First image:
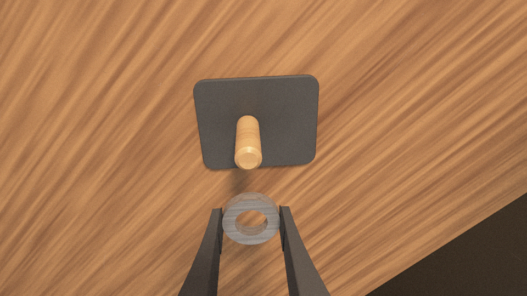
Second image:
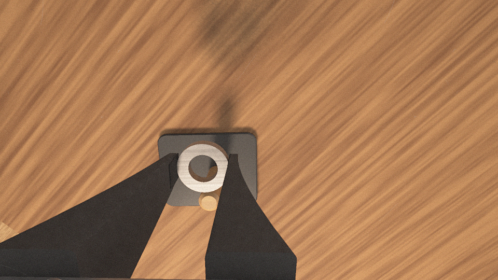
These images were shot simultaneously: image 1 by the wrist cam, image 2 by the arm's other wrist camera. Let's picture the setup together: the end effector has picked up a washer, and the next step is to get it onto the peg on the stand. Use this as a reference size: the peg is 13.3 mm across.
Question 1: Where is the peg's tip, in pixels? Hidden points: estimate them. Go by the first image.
[248, 160]

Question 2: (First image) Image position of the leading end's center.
[251, 214]

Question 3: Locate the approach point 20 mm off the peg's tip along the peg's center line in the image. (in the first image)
[248, 184]

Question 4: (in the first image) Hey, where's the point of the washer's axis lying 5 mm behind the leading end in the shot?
[251, 221]

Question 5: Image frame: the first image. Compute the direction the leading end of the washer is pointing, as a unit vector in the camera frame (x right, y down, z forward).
[-0.05, -0.46, 0.89]

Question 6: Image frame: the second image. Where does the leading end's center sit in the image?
[204, 164]

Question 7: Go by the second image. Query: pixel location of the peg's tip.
[209, 202]

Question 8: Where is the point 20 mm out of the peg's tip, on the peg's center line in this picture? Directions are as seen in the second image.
[203, 221]

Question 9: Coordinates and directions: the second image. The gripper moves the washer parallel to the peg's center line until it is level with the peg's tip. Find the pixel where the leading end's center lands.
[206, 160]

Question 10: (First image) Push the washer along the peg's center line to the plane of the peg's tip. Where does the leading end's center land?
[250, 206]

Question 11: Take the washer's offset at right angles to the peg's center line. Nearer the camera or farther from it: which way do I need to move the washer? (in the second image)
Farther from it.

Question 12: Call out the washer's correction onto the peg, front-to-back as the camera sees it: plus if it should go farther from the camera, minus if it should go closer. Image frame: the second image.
+26.2 mm
